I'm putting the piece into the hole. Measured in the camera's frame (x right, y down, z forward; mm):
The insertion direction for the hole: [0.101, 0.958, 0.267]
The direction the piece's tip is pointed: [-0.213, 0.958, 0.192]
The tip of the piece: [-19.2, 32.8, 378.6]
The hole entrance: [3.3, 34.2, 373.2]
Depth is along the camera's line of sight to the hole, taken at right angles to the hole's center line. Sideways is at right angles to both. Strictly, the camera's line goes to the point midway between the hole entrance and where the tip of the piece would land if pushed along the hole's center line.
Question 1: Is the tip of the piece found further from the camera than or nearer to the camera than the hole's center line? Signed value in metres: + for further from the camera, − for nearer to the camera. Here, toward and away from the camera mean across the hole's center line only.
0.0069
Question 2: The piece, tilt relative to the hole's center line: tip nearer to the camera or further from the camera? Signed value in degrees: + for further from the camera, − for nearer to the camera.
-3
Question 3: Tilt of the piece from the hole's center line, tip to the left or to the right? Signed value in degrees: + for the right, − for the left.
-18
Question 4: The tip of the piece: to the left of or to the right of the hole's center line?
left
